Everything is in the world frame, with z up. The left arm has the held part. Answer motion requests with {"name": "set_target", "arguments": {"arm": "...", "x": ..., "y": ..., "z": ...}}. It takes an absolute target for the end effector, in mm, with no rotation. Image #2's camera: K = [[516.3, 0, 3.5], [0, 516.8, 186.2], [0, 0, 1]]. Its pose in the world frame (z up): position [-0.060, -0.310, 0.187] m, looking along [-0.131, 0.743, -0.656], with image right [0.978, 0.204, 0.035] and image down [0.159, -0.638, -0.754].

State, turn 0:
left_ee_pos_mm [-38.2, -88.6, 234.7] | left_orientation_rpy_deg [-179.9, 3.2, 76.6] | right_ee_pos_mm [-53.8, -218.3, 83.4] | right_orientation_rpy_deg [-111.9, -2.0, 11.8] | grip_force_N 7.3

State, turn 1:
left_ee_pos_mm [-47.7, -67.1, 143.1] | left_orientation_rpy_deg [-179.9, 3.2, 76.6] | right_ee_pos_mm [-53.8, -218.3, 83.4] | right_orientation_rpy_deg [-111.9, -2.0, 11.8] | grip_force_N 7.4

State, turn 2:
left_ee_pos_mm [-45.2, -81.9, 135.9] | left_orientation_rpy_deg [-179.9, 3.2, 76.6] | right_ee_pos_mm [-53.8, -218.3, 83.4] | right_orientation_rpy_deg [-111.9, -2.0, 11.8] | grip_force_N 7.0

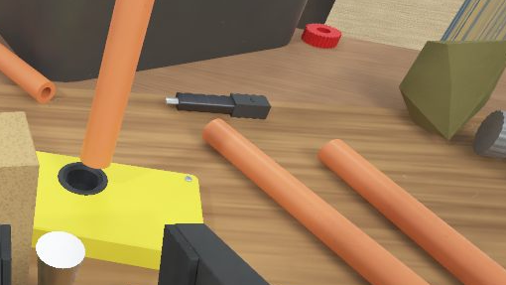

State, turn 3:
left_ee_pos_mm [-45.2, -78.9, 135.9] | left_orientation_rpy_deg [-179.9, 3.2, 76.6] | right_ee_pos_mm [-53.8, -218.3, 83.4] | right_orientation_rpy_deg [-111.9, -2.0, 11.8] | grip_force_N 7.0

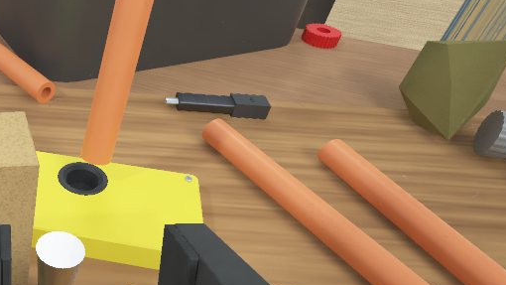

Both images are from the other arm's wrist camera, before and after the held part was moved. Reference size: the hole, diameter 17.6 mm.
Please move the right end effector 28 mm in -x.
{"name": "set_target", "arguments": {"arm": "right", "x": -81.8, "y": -218.3, "z": 83.4}}
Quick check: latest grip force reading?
7.0 N
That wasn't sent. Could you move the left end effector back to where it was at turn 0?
{"name": "set_target", "arguments": {"arm": "left", "x": -38.2, "y": -88.6, "z": 234.7}}
